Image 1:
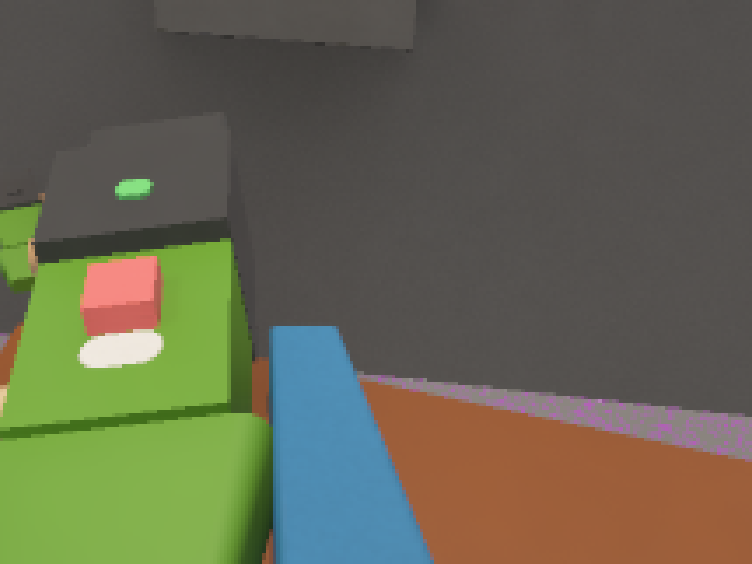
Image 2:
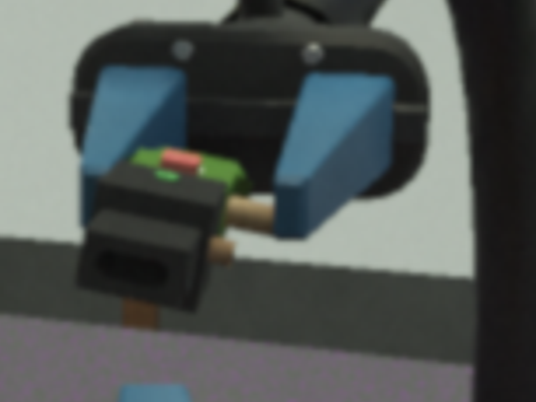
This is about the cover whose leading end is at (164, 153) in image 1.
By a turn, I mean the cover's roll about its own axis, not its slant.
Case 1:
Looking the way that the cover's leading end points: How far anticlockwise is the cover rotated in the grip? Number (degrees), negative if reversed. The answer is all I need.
+9
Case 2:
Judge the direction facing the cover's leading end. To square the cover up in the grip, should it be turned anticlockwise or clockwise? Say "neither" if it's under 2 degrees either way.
Anticlockwise
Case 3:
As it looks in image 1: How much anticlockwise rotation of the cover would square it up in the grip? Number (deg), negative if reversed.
-9
